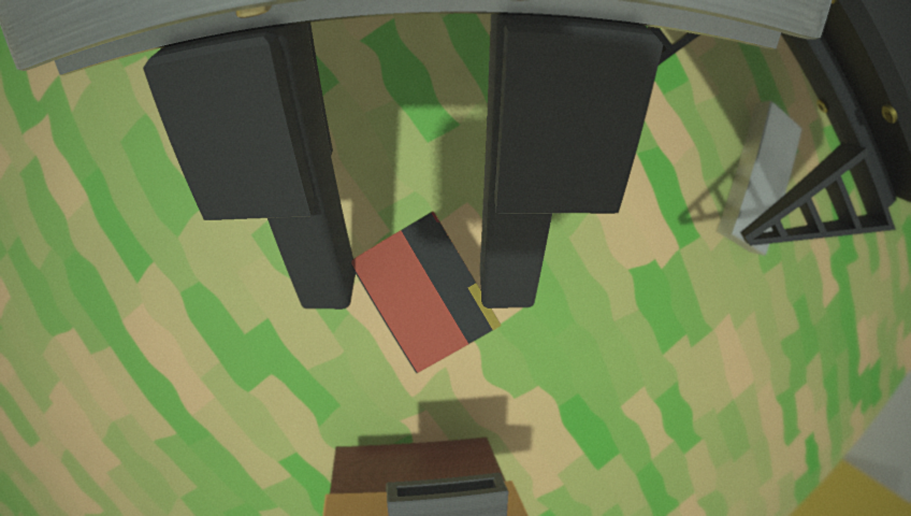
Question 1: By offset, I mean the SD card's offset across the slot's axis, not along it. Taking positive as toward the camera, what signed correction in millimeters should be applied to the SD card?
+7.2 mm
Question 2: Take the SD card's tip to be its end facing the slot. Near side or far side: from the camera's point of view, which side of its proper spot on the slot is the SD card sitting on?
Far side
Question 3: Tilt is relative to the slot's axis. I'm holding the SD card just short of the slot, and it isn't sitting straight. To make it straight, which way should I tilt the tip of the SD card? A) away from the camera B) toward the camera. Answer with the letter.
A
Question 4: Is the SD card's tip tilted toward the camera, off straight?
Yes.
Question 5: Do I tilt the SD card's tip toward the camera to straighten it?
No.
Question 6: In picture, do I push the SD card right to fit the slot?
No
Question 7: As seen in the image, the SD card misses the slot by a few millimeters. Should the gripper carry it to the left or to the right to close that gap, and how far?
To the left, 3.4 mm
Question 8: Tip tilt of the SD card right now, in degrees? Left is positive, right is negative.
-30°
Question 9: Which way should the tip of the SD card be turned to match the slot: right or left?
Left
